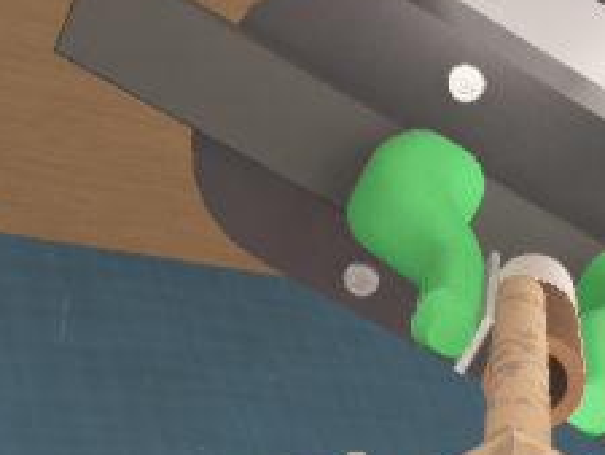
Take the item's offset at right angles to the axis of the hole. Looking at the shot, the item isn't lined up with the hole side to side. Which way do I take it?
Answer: Right
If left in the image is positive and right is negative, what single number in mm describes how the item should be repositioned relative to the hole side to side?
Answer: -1.2 mm
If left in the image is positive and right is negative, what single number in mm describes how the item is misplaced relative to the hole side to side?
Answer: +1.2 mm
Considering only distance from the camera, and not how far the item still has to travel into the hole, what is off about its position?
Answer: It is too close to the camera
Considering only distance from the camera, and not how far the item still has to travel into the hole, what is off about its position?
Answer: It is too close to the camera
